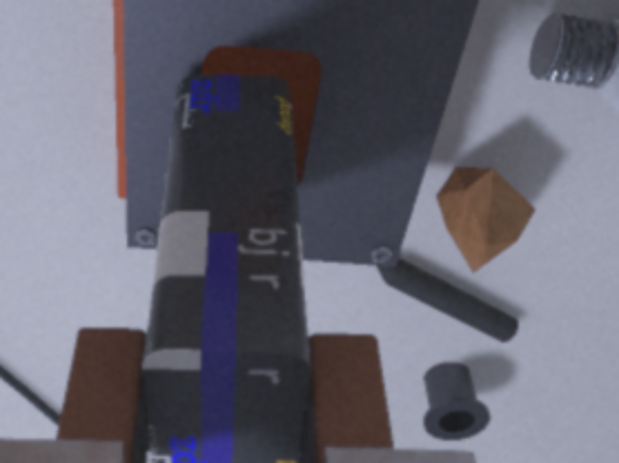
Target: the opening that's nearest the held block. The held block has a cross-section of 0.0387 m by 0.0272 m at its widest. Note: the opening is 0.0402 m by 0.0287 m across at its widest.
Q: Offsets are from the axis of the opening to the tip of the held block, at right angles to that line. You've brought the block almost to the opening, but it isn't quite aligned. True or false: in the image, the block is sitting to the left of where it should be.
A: True
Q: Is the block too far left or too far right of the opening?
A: left
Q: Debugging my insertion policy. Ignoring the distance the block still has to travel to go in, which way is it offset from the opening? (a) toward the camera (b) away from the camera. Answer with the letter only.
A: b
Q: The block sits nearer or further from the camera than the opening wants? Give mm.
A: Further, 4 mm.
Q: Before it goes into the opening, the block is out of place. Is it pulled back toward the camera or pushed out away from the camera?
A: Pushed out
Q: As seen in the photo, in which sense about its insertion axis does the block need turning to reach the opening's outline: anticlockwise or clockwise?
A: clockwise
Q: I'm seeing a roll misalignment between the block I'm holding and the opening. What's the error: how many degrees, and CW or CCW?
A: 3.7° CCW
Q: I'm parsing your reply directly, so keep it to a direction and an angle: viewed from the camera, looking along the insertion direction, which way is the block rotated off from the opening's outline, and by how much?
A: counterclockwise 3.7°
